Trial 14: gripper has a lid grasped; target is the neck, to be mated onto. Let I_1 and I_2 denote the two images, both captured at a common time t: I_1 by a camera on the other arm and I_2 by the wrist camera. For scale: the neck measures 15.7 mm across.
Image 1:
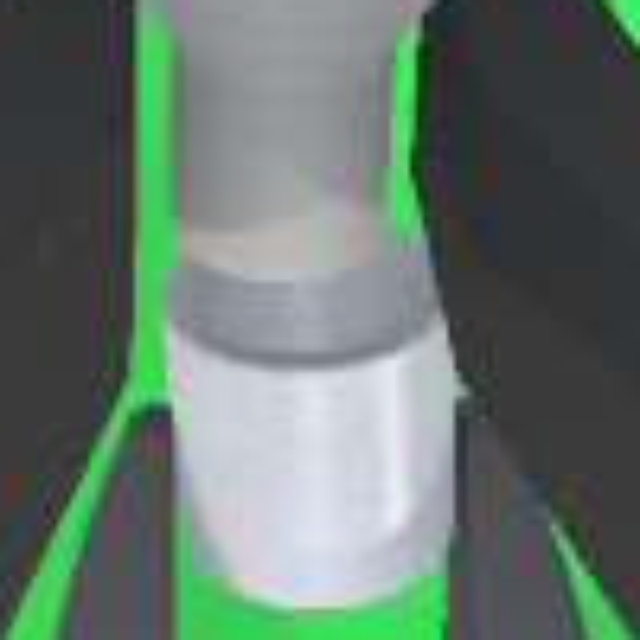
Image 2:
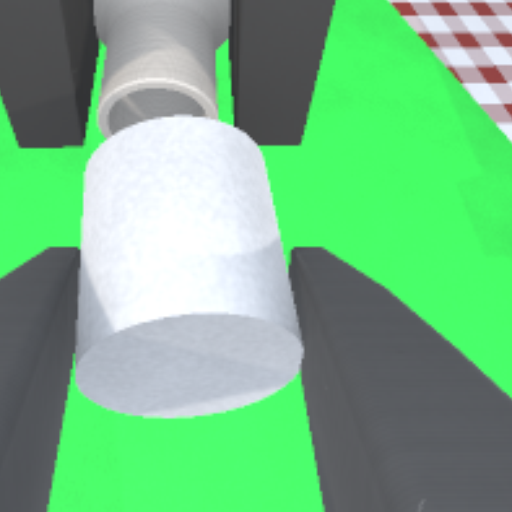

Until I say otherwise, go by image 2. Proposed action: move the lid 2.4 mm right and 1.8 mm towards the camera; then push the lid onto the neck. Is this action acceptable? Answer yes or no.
No. That move goes the wrong way. Swing the lid's tail end 5° left, pivoting on its leading end. Shift the lid 2.4 mm left and 1.8 mm towards the camera. Then push it straight on.
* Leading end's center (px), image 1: x=304, y=284
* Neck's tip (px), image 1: x=277, y=224
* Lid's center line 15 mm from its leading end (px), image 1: x=313, y=441
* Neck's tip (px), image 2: x=157, y=122
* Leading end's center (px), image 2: x=175, y=174
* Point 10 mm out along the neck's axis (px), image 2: x=154, y=189
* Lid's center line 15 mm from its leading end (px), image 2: x=184, y=295
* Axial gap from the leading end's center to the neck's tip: 6.5 mm
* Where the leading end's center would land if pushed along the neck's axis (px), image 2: x=176, y=132
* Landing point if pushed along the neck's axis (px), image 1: x=307, y=210
